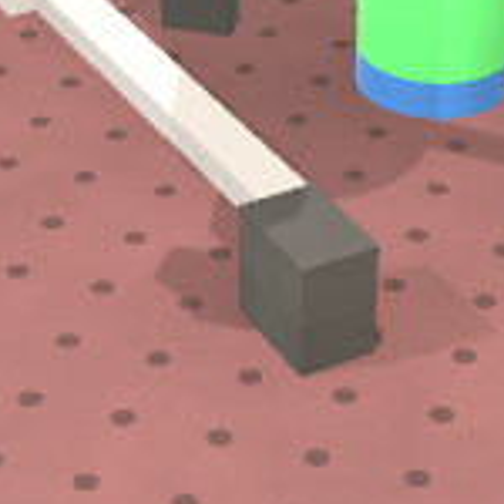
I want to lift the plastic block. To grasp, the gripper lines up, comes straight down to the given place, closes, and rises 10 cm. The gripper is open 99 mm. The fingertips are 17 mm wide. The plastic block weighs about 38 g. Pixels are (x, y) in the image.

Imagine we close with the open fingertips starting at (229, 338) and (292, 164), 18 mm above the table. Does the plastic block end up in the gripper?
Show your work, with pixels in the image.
Way in: clear.
The fingers overlap it by 22 mm from their tips.
They meet a corner or a slope.
That's too steep for friction to hold.
Answer: No
